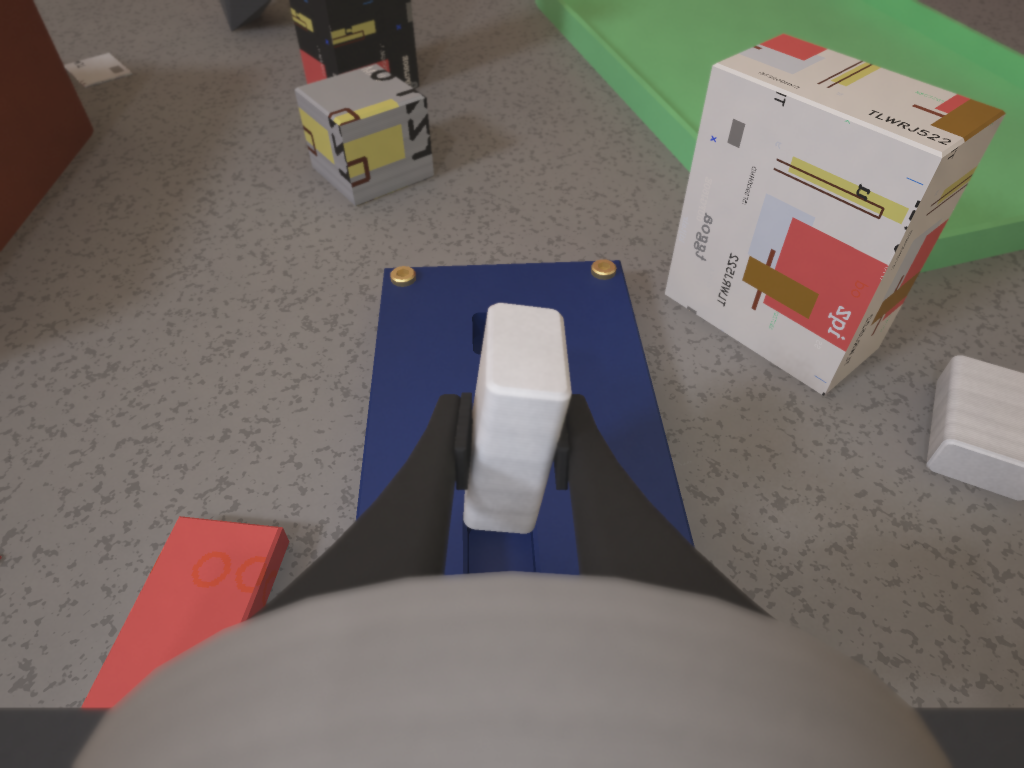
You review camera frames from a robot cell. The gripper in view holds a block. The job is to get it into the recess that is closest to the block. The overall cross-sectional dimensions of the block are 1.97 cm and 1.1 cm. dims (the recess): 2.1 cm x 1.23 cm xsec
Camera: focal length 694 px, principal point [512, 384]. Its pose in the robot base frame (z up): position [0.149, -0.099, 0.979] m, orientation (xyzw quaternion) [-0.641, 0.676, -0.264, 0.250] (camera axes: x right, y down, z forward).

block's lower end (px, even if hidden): [499, 484]
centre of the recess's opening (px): [501, 552]
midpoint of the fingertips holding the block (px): [512, 411]
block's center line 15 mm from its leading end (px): [512, 418]
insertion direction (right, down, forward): [0.00, 0.68, 0.74]
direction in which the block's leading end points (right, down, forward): [-0.15, 0.75, 0.65]
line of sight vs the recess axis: 29.0°
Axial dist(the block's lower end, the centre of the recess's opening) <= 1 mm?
no
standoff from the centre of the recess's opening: 21 mm
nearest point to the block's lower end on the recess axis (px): [499, 487]
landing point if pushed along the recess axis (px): [500, 549]
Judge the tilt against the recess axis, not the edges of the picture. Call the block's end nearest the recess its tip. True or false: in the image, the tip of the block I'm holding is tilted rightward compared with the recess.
False
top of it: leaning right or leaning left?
right
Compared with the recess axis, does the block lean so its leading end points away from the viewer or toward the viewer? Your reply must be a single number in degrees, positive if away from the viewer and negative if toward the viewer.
-6.0
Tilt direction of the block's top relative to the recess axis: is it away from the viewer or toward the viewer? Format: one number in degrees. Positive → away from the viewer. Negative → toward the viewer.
6.0
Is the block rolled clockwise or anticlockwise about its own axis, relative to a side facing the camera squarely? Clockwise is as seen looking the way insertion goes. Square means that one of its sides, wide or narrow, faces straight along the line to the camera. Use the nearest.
anticlockwise
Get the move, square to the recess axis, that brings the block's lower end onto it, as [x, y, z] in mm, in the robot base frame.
[-0.5, 0.0, 0.0]
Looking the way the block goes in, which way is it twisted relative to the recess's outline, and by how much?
Clockwise, 3.1°
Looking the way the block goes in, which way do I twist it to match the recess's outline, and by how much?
Counterclockwise, 3.1°
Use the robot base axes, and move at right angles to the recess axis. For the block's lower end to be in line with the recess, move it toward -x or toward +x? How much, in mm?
-x, 1 mm
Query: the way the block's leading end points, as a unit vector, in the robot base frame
[-0.10, 0.15, -0.98]
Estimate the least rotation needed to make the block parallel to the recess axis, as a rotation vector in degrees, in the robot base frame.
[-9, -6, 0]
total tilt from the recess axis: 10.6°
